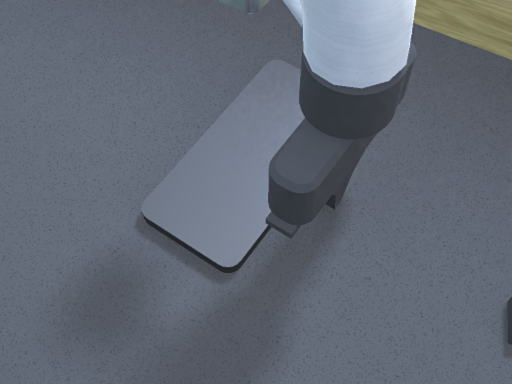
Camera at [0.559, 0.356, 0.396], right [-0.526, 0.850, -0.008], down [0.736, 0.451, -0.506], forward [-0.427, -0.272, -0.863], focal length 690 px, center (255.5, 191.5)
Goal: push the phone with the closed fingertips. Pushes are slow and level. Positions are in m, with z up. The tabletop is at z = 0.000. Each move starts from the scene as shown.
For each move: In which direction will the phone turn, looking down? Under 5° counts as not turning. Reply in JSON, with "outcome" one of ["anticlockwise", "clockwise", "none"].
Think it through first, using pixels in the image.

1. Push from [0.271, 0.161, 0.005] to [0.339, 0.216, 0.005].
Center of mass: [254, 157]
Path: [240, 55] to [255, 152]
Looking along the push, its line passes 0.001 m left of the center of mass.
The fingertip meets that side 48° from head-on, so it slides along it, and the force ends up left of the center of mass.
That turns it clockwise.
Answer: {"outcome": "clockwise"}

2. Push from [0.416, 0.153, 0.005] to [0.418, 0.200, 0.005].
Center of mass: [254, 157]
Path: [112, 193] to [169, 229]
Looking along the push, its line passes 0.076 m right of the center of mass.
Pushing on the right turns it counterclockwise.
Answer: {"outcome": "anticlockwise"}

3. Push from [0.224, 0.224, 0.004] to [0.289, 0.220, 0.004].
Center of mass: [254, 157]
Path: [345, 48] to [297, 105]
The line of the push goes through the center of mass.
That leaves almost no lever to turn it.
Answer: {"outcome": "none"}

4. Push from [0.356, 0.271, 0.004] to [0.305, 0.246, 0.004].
Center of mass: [254, 157]
Path: [314, 208] to [318, 137]
Looking along the push, its line passes 0.043 m right of the center of mass.
Pushing on the right turns it counterclockwise.
Answer: {"outcome": "anticlockwise"}

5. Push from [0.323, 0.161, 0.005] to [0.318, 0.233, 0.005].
Center of mass: [254, 157]
Path: [202, 102] to [293, 141]
Looking along the push, its line passes 0.024 m left of the center of mass.
Pushing on the left turns it clockwise.
Answer: {"outcome": "clockwise"}
